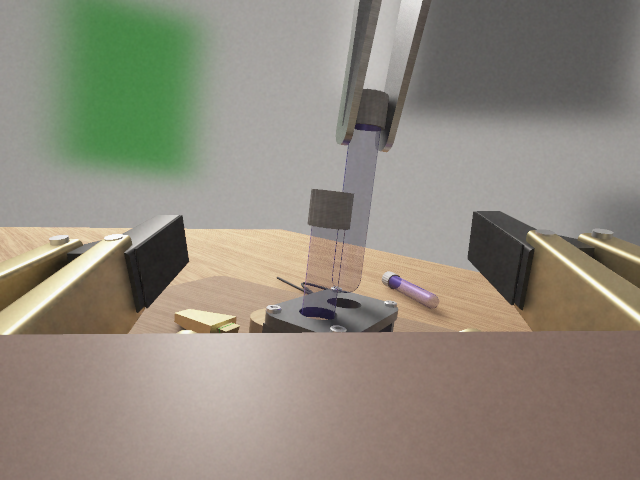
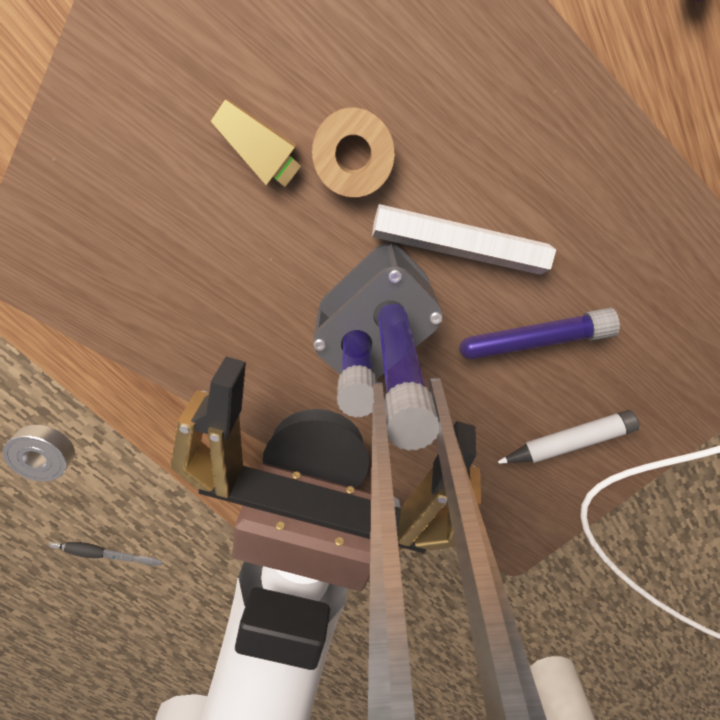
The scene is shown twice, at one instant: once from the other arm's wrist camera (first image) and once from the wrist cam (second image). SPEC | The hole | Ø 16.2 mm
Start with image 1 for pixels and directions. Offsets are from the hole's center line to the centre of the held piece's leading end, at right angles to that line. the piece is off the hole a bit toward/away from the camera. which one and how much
away, 4 mm
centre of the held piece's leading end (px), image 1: (344, 292)
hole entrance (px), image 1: (344, 303)
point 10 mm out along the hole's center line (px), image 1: (346, 282)
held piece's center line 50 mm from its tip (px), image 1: (358, 186)
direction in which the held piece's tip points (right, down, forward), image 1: [-0.12, 0.99, 0.12]
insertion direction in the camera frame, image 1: [-0.12, 0.99, 0.12]
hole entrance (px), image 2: (389, 315)
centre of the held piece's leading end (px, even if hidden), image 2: (391, 312)
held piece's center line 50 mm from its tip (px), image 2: (401, 364)
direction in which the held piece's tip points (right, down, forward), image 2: [-0.04, -0.49, 0.87]
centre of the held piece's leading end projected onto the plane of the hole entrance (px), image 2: (391, 309)
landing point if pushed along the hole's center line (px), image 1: (343, 300)
